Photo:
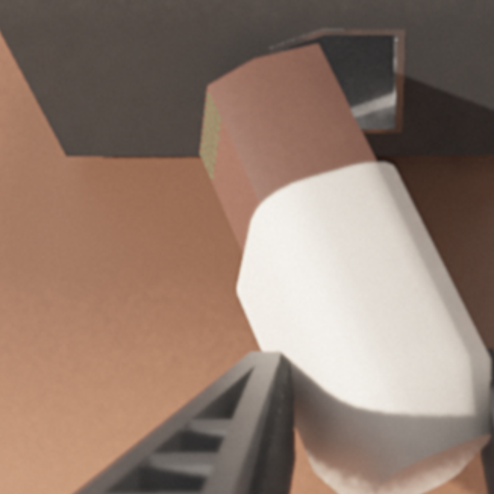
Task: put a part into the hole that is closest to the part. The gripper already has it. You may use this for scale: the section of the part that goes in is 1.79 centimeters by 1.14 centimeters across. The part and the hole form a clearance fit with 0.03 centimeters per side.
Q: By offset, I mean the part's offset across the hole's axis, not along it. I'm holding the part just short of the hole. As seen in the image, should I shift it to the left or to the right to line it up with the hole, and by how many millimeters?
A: To the right, 9 mm
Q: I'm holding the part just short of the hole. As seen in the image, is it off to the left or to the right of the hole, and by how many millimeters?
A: To the left, 9 mm
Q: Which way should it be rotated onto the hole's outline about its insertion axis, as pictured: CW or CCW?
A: CCW
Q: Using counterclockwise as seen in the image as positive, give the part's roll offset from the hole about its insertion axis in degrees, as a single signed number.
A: -12
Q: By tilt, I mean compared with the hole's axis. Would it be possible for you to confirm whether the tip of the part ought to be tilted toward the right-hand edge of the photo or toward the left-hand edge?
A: It ought to be tilted toward the right-hand edge.
